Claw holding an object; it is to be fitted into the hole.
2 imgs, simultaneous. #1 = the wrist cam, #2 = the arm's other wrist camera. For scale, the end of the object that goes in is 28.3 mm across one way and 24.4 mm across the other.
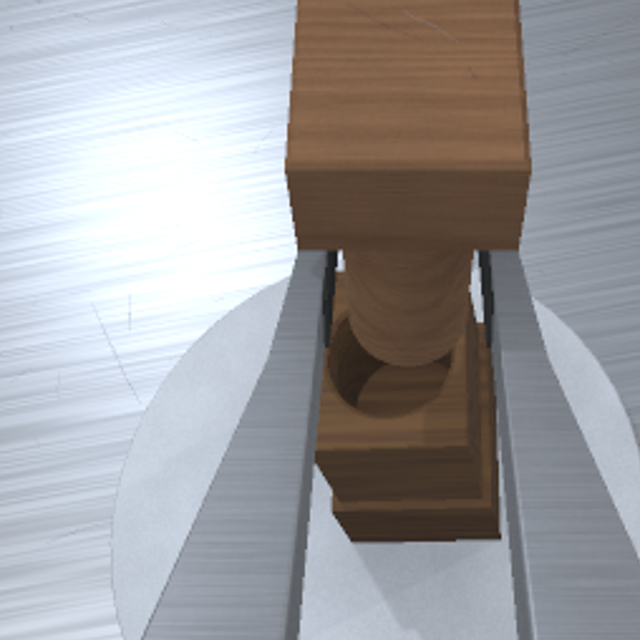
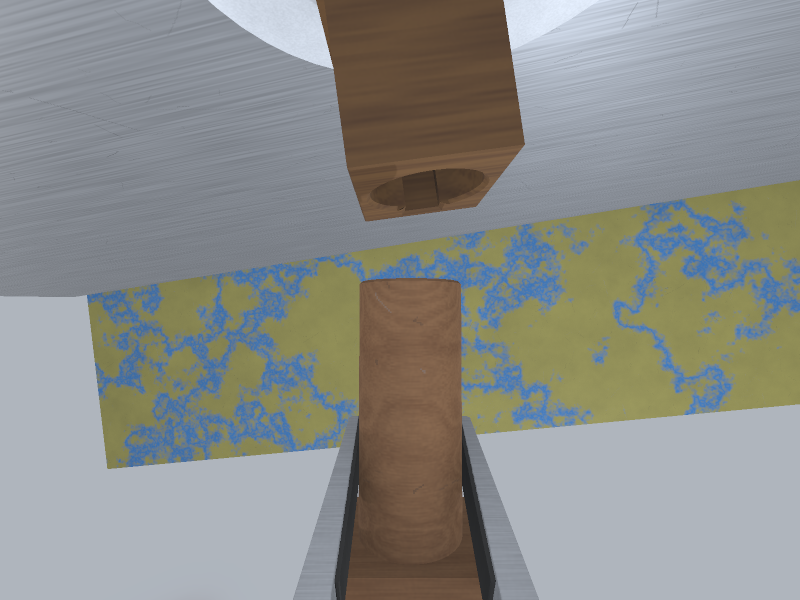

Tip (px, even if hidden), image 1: (408, 310)
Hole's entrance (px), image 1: (389, 352)
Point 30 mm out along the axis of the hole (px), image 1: (366, 293)
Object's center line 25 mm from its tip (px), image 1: (408, 254)
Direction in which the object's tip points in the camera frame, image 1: [0.00, 0.60, 0.80]
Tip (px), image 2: (410, 282)
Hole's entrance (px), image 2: (427, 192)
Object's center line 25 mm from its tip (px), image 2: (410, 386)
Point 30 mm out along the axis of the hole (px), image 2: (444, 314)
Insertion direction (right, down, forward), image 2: [-0.14, -0.99, 0.02]
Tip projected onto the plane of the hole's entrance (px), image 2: (398, 196)
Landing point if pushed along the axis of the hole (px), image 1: (421, 351)
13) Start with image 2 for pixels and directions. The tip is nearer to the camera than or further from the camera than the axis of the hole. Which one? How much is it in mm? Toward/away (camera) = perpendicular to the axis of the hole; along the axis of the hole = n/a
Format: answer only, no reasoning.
1 mm nearer
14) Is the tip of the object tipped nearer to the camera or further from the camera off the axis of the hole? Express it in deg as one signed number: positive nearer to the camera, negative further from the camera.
-1.1
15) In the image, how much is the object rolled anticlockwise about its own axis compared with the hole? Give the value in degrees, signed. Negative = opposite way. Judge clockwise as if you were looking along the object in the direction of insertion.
0.7
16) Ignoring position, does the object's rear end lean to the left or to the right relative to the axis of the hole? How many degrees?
7.8 deg left
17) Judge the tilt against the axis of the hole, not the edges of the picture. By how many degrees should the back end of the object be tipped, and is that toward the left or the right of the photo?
7.8°, toward the right.
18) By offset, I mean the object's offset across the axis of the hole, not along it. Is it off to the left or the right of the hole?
left
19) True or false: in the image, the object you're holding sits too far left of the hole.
True
